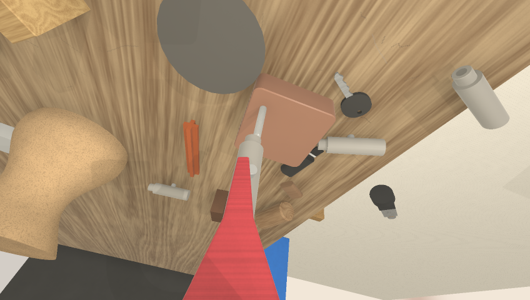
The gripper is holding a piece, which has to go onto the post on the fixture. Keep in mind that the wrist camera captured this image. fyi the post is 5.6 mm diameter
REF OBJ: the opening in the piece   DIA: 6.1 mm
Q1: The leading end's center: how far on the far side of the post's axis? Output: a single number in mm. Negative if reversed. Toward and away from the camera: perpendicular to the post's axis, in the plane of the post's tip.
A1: -3.0
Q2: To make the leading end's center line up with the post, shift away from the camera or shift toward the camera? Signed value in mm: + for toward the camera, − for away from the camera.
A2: -3.0
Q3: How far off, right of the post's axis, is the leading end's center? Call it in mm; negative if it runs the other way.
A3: -2.0
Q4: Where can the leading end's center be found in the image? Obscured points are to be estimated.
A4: (253, 139)
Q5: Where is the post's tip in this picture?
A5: (256, 137)
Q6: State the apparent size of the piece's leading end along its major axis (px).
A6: 16 px
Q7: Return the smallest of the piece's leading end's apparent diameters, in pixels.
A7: 10 px
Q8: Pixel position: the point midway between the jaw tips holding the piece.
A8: (244, 172)
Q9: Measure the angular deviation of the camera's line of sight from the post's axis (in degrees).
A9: 46 degrees
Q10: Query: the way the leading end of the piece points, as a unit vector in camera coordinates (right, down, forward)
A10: [0.10, -0.77, 0.63]
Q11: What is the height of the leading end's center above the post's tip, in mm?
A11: 5.5 mm
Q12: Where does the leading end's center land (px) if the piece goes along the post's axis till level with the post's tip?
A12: (254, 133)
